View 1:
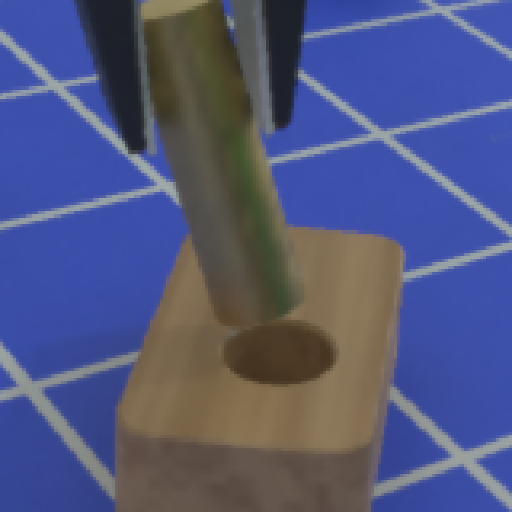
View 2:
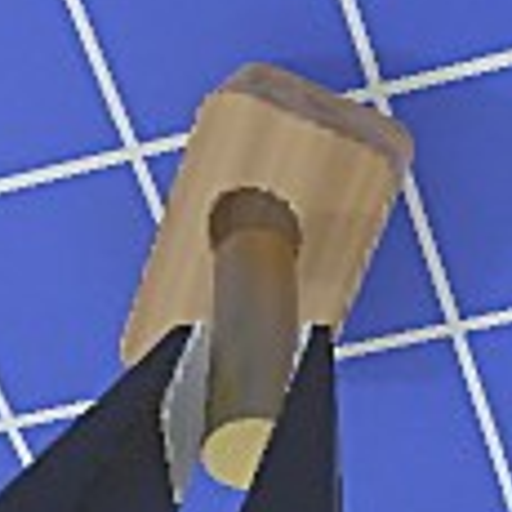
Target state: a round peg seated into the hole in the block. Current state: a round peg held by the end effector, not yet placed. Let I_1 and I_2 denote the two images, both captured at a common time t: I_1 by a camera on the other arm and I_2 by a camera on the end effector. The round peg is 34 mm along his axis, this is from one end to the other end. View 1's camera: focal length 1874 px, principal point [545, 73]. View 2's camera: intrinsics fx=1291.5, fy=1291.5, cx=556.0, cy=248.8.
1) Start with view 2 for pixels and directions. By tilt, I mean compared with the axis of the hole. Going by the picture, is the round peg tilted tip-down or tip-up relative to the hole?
tip-up
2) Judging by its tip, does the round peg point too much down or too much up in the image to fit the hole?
up
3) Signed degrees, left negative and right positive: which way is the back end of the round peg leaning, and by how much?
+15°
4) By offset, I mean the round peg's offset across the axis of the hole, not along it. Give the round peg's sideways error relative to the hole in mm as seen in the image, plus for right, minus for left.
+1.5 mm
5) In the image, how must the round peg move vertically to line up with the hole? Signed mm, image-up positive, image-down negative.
+2.2 mm
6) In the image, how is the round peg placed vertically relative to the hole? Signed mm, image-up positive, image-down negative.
-2.2 mm
